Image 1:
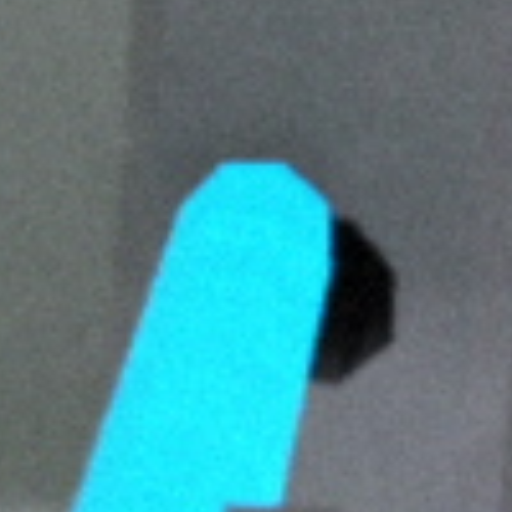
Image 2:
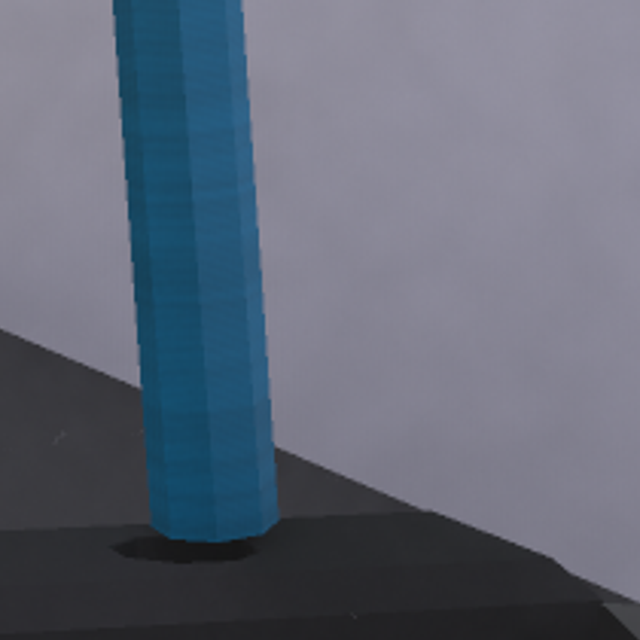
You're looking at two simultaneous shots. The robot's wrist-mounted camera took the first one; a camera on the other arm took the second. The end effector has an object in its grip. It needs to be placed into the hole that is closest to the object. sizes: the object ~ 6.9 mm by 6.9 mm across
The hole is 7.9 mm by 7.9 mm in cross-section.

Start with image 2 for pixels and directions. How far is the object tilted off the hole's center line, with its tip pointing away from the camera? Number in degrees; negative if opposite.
+6
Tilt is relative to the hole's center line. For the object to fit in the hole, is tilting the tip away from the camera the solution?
No
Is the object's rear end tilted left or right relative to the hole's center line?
left
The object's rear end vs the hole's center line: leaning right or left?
left
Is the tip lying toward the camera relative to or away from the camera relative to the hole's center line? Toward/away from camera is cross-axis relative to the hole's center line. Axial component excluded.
away
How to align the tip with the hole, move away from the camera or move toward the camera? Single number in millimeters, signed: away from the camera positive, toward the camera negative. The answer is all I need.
-3.5
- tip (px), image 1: (255, 235)
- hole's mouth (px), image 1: (310, 298)
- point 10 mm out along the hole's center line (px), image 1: (277, 344)
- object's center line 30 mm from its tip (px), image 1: (192, 458)
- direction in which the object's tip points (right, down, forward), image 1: [0.12, -0.14, 0.98]
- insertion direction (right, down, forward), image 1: [0.20, -0.03, 0.98]
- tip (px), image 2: (215, 523)
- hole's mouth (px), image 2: (184, 548)
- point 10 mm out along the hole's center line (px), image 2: (183, 372)
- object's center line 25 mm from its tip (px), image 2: (184, 99)
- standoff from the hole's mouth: 0.8 mm
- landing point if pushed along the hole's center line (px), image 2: (215, 537)
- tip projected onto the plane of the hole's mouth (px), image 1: (258, 232)
